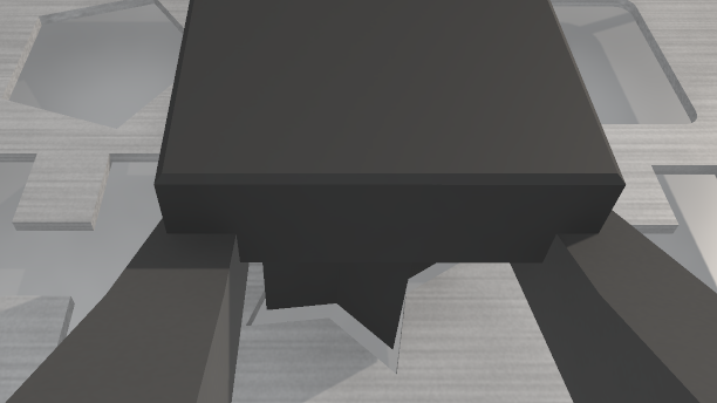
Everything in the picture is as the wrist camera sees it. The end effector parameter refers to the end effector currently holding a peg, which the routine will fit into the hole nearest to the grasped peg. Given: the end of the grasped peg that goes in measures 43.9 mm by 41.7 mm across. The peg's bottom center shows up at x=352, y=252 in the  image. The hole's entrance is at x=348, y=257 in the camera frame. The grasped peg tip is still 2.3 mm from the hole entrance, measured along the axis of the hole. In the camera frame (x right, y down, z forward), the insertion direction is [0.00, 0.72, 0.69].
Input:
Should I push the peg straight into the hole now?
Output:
Yes. It's lined up and straight, so push it straight in.

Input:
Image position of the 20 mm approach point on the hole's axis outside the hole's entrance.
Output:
x=352, y=205

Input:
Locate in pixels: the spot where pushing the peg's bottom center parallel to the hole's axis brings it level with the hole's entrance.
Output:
x=351, y=257
